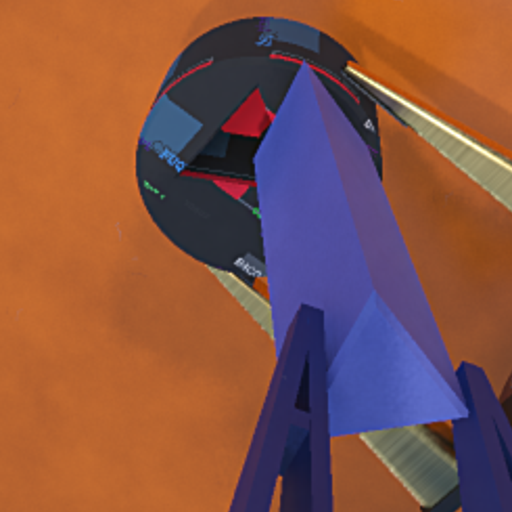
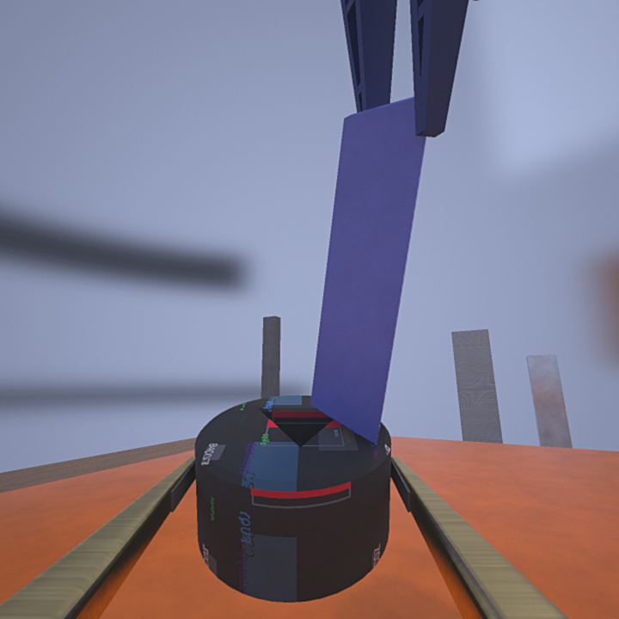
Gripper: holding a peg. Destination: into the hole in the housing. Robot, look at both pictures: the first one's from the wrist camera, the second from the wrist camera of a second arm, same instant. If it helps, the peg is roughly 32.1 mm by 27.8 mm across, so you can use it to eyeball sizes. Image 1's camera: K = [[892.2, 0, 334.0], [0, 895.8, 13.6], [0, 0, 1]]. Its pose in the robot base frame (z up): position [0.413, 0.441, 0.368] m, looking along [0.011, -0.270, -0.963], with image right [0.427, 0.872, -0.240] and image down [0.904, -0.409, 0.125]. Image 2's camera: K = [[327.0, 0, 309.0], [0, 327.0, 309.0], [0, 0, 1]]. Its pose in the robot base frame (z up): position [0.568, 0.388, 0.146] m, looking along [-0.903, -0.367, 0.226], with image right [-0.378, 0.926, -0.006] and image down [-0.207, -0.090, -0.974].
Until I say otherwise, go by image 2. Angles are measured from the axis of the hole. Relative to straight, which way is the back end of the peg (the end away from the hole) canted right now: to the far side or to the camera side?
Camera side
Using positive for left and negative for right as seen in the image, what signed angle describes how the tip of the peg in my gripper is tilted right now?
7°
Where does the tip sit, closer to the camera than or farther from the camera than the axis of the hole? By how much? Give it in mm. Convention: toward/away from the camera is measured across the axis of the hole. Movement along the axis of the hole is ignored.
closer, 4.7 mm
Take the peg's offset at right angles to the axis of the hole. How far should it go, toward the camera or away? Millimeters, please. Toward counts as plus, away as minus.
-4.7 mm
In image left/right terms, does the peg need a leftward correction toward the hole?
Yes
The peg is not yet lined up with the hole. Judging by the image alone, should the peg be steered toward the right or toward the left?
Toward the left
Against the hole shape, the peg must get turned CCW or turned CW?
CW
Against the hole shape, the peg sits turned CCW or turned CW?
CCW
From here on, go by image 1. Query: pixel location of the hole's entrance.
[246, 154]
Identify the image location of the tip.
[308, 120]
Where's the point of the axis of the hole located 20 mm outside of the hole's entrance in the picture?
[239, 190]
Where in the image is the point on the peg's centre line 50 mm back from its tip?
[332, 211]
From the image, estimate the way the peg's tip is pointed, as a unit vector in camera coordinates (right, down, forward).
[-0.14, -0.30, 0.94]
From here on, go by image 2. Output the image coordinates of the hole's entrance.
[301, 419]
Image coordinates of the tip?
[355, 419]
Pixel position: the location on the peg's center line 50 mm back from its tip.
[374, 290]
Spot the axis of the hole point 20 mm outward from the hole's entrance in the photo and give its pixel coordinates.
[301, 370]
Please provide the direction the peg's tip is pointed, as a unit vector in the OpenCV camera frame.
[-0.11, 0.98, 0.17]
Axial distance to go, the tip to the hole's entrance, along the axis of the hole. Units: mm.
2.6 mm
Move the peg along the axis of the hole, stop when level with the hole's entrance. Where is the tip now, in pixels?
[355, 425]
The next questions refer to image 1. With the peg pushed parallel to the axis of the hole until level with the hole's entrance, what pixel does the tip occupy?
[308, 116]
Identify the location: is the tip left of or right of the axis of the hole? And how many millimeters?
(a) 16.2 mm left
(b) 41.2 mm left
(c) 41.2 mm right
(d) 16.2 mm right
d
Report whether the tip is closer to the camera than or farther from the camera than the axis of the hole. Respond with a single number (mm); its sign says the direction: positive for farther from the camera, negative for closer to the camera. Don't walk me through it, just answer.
-14.5
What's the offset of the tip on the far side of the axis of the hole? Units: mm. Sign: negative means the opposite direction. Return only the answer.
-14.5
